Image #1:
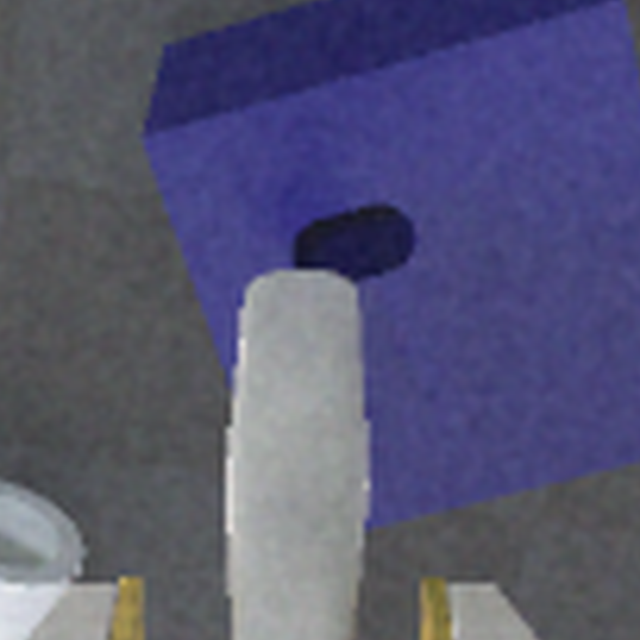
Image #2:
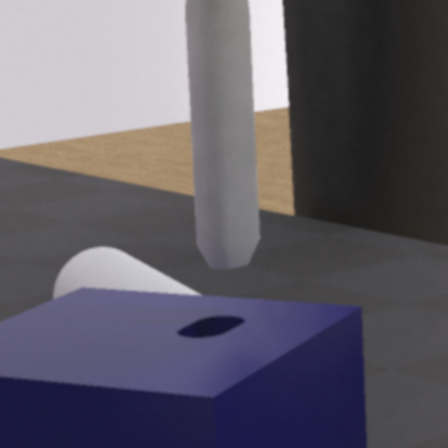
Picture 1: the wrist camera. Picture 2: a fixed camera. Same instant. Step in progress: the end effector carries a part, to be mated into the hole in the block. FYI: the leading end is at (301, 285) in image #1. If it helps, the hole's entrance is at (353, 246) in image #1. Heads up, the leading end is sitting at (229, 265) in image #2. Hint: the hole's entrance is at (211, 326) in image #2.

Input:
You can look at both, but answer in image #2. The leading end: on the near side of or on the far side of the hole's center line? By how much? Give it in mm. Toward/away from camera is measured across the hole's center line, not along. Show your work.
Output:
Image #2: leading end at (229, 265), hole at (211, 326)
Image #1: leading end at (301, 285), hole at (353, 246)
Let g be the gap along the axis, d the offset away from image #2's camera, and s the offset to the right in image #2
s ≈ 3.6 mm
In image #2 it looks 9.6 mm out along the axis: 0.97 g + 0.25 d = 9.6
In image #1 it looks -5.8 mm across the axis (right is positive): -0.78 d - 0.63 s = -5.8
Solving: g = 8.7 mm, d = 4.5 mm
Answer: 4.5 mm to the far side
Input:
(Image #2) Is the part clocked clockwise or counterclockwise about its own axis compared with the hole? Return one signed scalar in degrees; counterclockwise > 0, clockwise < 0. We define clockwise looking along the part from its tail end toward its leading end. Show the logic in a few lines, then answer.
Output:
Across its leading end, its midline runs from (214, 269) to (244, 261)
Matched to the hole, that would run from (219, 270) to (239, 261)
So it's rolled about 17° clockwise
Answer: -17
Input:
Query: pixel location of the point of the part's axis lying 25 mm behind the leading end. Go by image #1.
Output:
(298, 399)
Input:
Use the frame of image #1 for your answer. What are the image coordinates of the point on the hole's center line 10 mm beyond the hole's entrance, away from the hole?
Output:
(357, 283)
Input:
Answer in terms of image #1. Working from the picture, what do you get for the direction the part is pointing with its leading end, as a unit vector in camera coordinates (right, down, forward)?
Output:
[0.02, -0.46, 0.89]
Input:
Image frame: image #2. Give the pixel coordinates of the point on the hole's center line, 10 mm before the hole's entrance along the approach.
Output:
(207, 265)
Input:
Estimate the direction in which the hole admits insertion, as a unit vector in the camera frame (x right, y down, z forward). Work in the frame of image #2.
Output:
[0.05, 0.96, 0.28]
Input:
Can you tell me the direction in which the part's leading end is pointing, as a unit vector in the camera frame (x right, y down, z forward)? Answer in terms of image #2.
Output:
[0.03, 0.96, 0.26]
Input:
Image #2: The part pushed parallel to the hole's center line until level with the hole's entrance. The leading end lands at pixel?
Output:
(232, 318)
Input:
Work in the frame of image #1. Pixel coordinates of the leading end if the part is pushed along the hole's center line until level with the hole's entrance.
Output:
(301, 252)
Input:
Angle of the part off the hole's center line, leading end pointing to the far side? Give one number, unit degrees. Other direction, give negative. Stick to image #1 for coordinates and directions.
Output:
0
